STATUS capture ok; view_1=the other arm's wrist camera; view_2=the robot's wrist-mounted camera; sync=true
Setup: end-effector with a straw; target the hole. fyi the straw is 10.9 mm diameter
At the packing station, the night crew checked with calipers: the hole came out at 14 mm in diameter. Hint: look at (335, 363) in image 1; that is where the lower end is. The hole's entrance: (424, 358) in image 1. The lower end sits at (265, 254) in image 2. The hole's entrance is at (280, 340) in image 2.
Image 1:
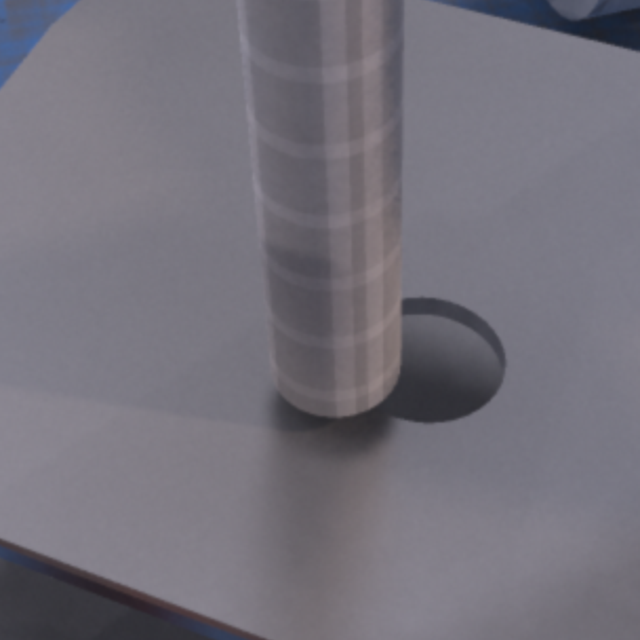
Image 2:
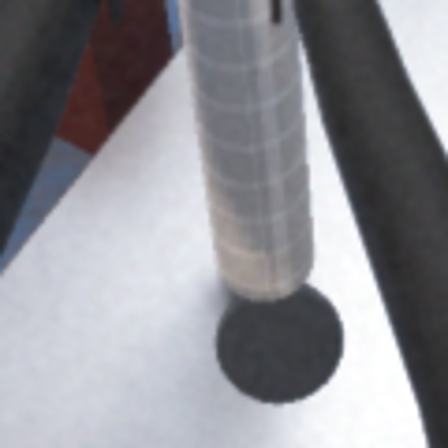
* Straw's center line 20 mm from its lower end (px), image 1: (328, 198)
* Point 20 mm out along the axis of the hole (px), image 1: (441, 193)
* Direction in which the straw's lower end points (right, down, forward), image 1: [0.06, 0.66, 0.75]
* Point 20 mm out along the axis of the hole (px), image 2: (272, 254)
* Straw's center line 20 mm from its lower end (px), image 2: (254, 155)
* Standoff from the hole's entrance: 0.0031 m
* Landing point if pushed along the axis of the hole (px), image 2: (266, 267)
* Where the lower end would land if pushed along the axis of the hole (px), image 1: (334, 386)
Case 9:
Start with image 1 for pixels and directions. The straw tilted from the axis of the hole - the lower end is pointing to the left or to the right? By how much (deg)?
3 deg right
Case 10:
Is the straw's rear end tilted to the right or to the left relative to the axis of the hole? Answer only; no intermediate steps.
Left
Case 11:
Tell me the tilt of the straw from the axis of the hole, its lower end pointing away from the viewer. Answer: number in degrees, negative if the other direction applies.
1
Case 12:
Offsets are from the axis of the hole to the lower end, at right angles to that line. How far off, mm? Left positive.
7.6 mm
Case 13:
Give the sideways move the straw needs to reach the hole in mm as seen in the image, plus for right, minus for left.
+7.6 mm
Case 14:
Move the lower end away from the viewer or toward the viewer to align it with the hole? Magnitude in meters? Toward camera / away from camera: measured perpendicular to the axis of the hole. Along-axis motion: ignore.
0.0039 m away
